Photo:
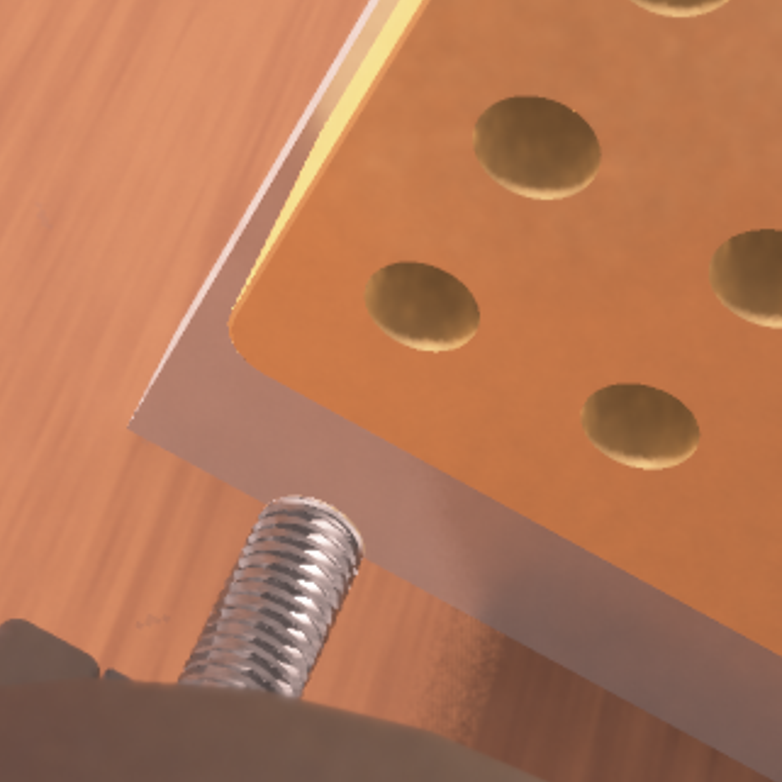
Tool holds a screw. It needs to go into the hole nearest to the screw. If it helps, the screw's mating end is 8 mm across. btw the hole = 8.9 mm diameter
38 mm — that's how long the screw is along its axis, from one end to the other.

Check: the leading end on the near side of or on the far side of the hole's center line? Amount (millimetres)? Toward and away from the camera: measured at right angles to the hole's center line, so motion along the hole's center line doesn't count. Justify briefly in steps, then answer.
Leading end at (312, 533), hole at (421, 307)
Gap along the axis ≈ 21.5 mm
Pushed straight in, it lands at (399, 328)
Its miss has a component of 27.7 px to the far side
Scale that way ≈ 9.34 px/mm
Offset = 27.7 / 9.34 = 3.0 mm
So: Far side, 3.0 mm

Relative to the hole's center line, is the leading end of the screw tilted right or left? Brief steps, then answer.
Leading end at (312, 533)
10 mm back along its center line: (262, 639)
If it were straight, that would be at (267, 641)
The difference has a component of 4.8 px left
At about 15.03 px/mm, that's 4.8 / 15.03 = 0.3 mm
Its back end leans asin(0.3 / 10) = 2° that way, so its leading end points right
So: Right

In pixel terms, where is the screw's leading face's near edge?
(326, 501)

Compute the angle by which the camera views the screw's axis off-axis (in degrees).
51°

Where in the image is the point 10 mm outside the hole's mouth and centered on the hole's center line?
(383, 399)
